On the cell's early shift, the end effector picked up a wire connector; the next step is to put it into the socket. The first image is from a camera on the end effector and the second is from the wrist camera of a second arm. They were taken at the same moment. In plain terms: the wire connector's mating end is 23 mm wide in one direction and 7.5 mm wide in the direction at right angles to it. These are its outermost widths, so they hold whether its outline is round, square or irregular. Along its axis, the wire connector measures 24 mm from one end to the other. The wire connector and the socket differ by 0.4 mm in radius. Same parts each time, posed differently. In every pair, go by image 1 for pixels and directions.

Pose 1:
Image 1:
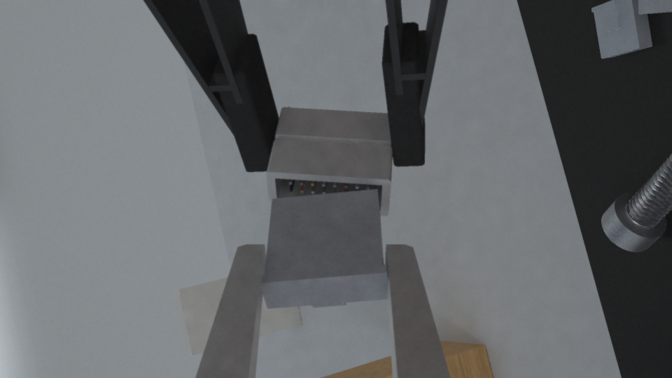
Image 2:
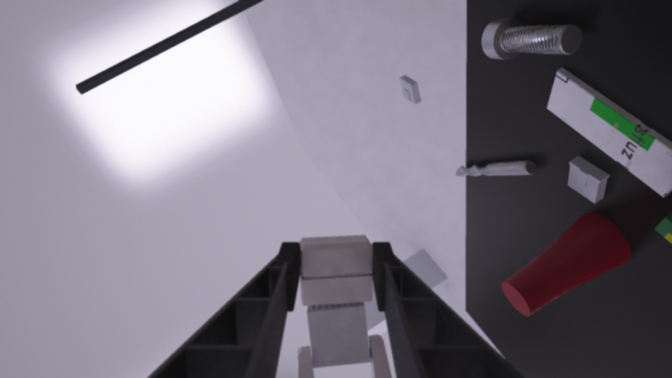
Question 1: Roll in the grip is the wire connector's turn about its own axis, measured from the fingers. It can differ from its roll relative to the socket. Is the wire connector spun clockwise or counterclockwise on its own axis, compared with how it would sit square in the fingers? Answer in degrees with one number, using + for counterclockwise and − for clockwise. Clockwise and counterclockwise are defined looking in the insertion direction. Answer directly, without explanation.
7
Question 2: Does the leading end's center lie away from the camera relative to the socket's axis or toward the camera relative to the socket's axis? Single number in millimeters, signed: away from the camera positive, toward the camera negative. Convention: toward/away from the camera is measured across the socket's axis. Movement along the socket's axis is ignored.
0
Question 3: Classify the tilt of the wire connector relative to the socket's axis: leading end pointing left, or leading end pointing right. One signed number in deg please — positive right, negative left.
-5
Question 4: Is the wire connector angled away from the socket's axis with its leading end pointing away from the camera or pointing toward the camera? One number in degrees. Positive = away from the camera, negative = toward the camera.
5
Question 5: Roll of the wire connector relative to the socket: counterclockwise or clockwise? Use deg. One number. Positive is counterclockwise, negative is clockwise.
7
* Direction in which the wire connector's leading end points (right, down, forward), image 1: [0.00, -0.67, 0.74]

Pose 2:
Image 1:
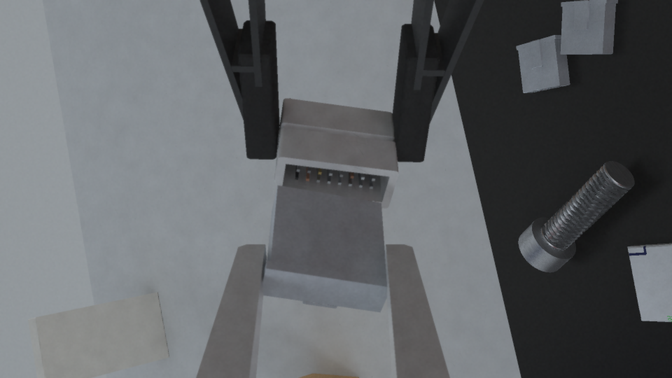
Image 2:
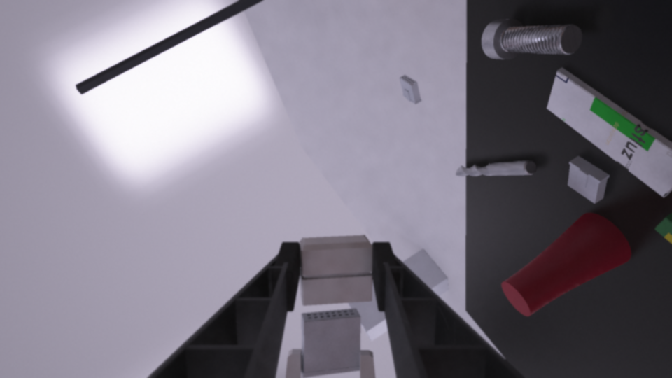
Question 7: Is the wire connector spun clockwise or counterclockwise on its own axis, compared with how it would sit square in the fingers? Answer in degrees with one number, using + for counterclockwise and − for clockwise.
-13
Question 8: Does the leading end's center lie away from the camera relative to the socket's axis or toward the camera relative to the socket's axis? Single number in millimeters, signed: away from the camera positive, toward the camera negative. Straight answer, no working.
0
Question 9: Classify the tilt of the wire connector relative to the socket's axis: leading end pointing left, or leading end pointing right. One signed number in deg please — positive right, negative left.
0
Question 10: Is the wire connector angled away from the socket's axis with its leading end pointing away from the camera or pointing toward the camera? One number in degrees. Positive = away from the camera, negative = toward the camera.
1
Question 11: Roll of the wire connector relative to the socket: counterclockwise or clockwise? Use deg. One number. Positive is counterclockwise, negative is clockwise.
-4
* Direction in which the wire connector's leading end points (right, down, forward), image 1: [0.00, -0.67, 0.74]

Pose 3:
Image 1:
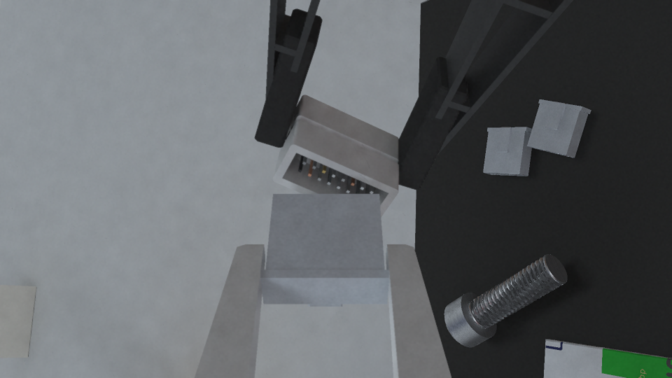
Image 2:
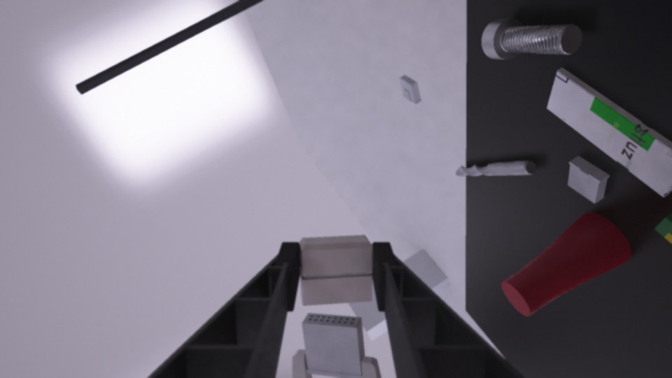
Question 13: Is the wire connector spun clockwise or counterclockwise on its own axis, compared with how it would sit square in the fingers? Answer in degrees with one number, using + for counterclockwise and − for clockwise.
0
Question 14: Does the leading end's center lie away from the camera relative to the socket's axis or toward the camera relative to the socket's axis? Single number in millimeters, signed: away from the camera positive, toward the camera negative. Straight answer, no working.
-1
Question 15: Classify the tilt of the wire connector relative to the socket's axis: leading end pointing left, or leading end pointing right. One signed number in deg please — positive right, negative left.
-5
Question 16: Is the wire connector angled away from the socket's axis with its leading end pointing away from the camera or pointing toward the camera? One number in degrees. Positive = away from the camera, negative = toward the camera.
-4
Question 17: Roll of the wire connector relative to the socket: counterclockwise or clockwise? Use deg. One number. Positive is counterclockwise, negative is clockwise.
26
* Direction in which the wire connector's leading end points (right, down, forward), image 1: [0.00, -0.67, 0.74]
